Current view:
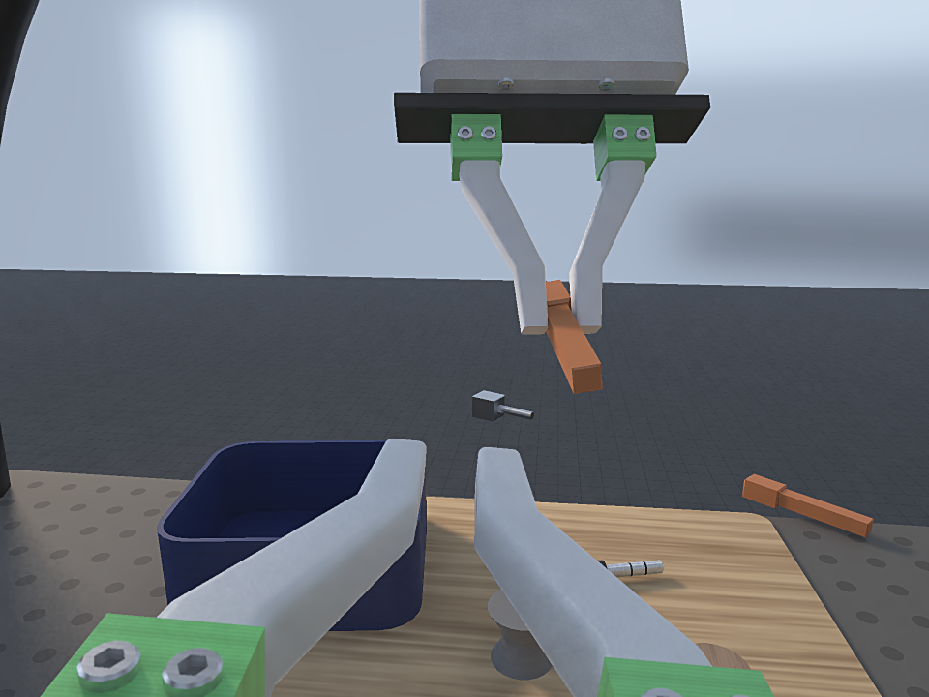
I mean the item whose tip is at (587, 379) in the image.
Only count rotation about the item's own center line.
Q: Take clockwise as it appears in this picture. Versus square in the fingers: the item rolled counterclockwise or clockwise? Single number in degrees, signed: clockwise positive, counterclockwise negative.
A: -9
